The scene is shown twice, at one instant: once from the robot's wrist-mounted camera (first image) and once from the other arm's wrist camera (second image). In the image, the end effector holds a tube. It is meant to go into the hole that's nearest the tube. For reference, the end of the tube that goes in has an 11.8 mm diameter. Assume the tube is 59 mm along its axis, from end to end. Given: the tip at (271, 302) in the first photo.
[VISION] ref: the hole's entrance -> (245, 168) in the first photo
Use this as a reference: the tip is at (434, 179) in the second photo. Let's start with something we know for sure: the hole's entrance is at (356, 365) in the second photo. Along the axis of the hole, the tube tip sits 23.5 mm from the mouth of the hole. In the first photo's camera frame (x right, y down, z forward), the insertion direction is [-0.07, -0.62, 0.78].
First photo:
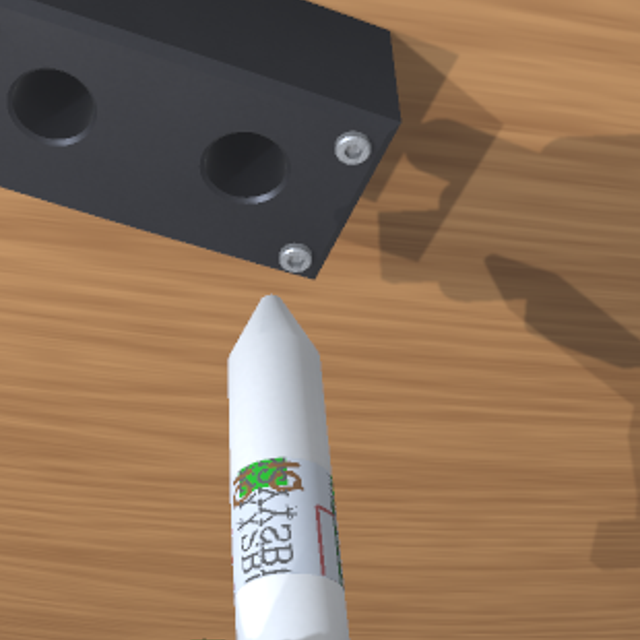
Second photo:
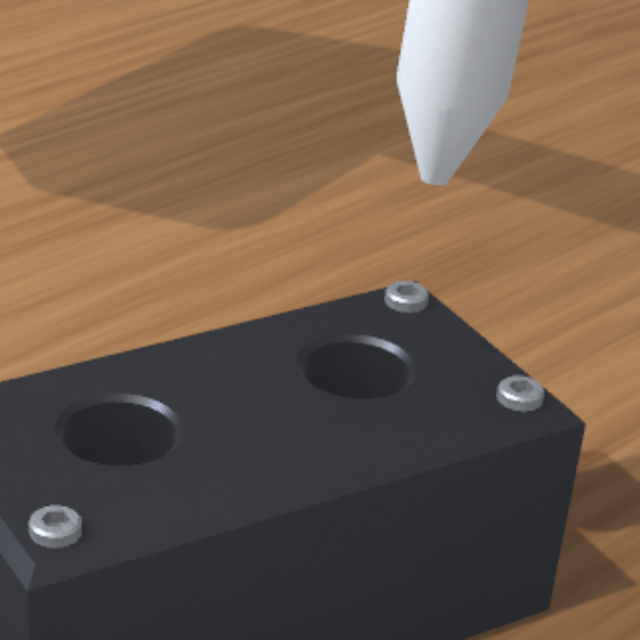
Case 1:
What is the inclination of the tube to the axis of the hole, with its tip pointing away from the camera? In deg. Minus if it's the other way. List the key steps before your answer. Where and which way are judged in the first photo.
Tip at (271, 302)
30 mm back along its center line: (282, 492)
If it were straight, that would be at (266, 487)
The difference has a component of 4.4 px away from the camera
At about 4.85 px/mm, that's 4.4 / 4.85 = 0.9 mm
Its back end leans asin(0.9 / 30) = 2° that way, so its tip points towards the camera
So: -2
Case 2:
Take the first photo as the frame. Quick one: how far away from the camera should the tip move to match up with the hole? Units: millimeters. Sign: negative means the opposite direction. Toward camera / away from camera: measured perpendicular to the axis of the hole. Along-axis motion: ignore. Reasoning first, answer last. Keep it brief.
The first photo: tip at (271, 302), hole at (245, 168)
The second photo: tip at (434, 179), hole at (356, 365)
Let g be the gap along the axis, d the offset away from the first photo's camera, and s the offset to the right in the first photo
s ≈ 4.8 mm
In the first photo it looks 17.6 mm out along the axis: 0.61 g + 0.79 d - 0.02 s = 17.6
In the second photo it looks 20.6 mm out along the axis: 0.85 g - 0.32 d + 0.42 s = 20.6
Solving: g = 23.5 mm, d = 4.3 mm
So: -4.3
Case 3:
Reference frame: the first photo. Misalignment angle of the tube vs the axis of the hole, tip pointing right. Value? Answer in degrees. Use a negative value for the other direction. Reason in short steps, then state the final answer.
Tip at (271, 302)
30 mm back along its center line: (282, 492)
If it were straight, that would be at (266, 487)
The difference has a component of 16.1 px right
At about 8.76 px/mm, that's 16.1 / 8.76 = 1.8 mm
Its back end leans asin(1.8 / 30) = 3° that way, so its tip points left
So: -3
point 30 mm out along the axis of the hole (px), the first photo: (234, 312)
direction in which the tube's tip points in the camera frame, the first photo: [-0.13, -0.64, 0.75]
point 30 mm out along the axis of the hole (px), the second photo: (381, 122)
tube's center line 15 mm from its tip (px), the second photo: (460, 45)
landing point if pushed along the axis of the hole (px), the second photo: (411, 365)
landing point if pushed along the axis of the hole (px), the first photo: (275, 192)
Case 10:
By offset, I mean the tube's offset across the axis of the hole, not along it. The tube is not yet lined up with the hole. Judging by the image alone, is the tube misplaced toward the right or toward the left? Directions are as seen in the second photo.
Toward the right
